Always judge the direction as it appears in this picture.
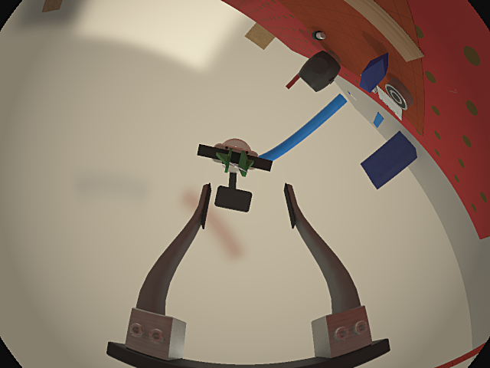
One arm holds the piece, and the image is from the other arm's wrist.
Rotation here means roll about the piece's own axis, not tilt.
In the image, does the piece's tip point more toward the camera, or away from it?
toward
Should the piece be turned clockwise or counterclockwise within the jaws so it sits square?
counterclockwise
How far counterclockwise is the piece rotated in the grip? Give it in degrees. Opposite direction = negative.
-16
